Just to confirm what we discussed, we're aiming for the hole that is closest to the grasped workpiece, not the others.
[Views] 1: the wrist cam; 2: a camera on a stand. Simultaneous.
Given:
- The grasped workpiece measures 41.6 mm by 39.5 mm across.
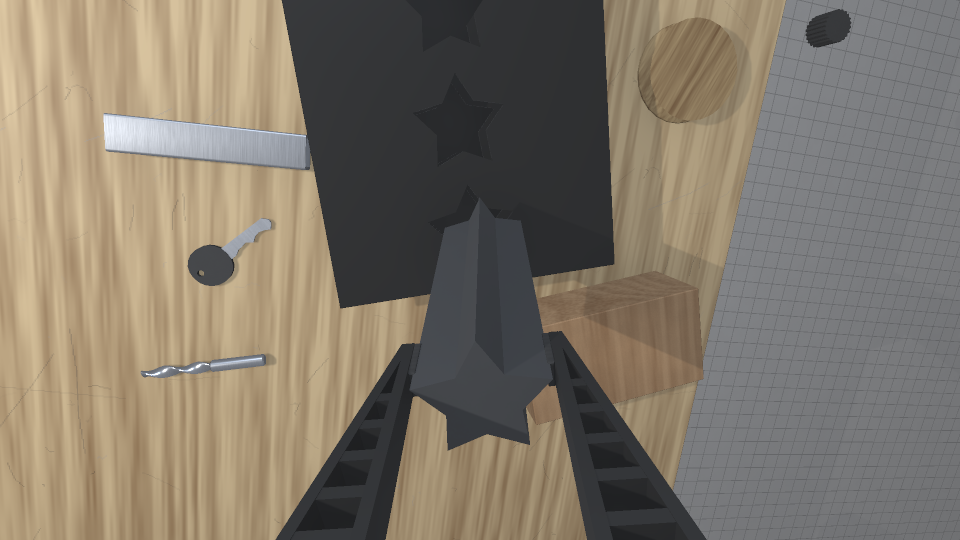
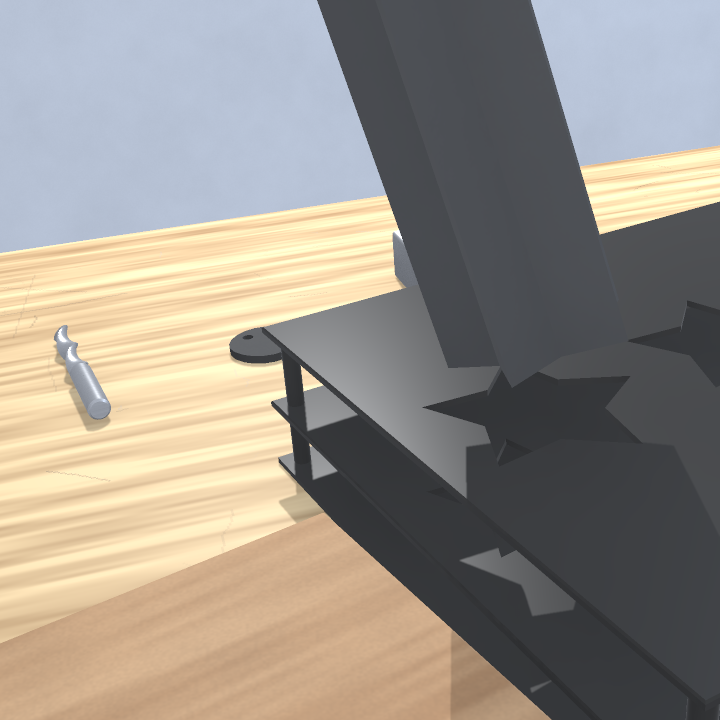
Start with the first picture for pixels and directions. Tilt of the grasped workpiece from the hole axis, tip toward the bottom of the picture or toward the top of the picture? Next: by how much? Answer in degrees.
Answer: Up, 12°
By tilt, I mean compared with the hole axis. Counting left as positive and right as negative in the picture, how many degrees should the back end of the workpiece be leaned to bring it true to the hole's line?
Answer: -11°
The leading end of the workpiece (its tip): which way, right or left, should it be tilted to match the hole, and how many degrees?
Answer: Left, 11°
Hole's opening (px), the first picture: (472, 230)
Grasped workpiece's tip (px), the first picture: (483, 235)
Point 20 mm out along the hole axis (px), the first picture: (479, 235)
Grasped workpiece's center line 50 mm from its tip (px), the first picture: (483, 275)
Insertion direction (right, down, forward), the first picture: [-0.19, -0.22, 0.96]
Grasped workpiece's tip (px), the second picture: (543, 341)
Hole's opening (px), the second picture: (538, 407)
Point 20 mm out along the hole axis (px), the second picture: (538, 327)
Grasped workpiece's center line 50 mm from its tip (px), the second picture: (472, 123)
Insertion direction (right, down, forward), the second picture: [0.08, 0.90, 0.44]
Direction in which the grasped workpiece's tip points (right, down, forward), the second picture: [0.34, 0.89, 0.31]
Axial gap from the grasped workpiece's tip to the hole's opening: 17.9 mm
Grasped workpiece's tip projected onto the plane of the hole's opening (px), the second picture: (543, 413)
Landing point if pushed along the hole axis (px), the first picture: (477, 231)
